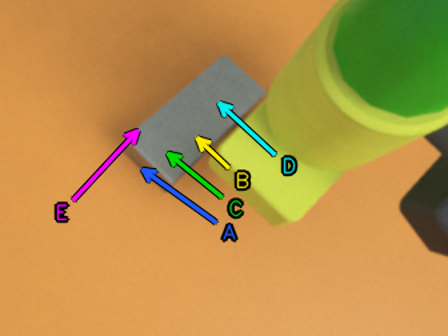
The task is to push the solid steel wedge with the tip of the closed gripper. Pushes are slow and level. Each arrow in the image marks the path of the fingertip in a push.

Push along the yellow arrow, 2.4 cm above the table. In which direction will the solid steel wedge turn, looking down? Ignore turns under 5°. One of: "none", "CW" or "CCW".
none
